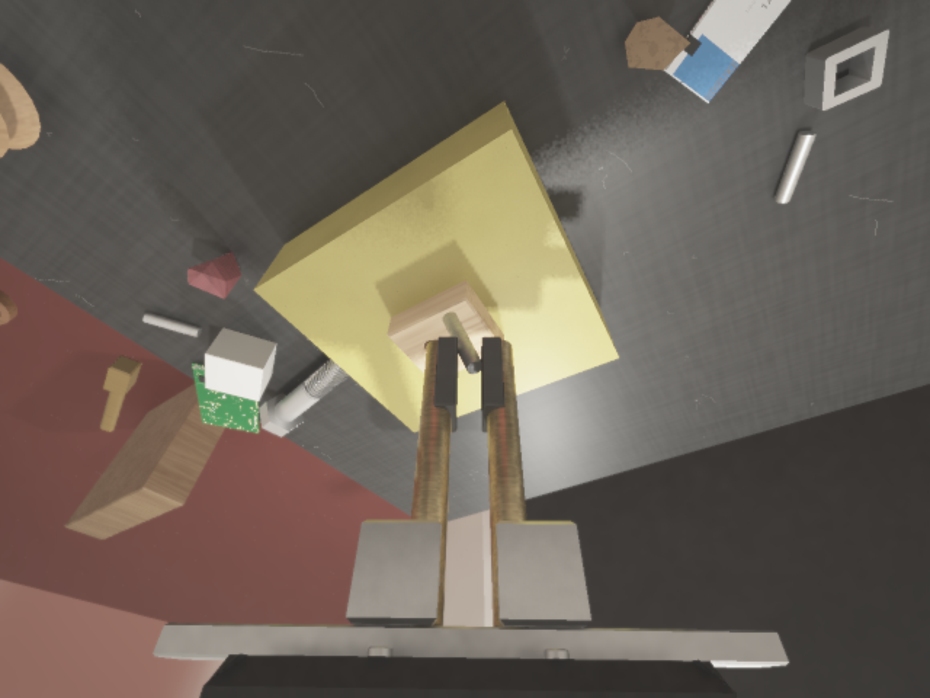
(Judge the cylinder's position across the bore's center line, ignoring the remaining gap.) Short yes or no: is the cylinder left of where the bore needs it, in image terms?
No
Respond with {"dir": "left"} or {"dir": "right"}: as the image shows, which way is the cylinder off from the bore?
{"dir": "right"}
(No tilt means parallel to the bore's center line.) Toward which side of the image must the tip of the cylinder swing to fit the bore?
Right
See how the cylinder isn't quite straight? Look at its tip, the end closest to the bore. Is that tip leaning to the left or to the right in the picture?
Left
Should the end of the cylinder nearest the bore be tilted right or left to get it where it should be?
right
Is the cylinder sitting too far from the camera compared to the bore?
No
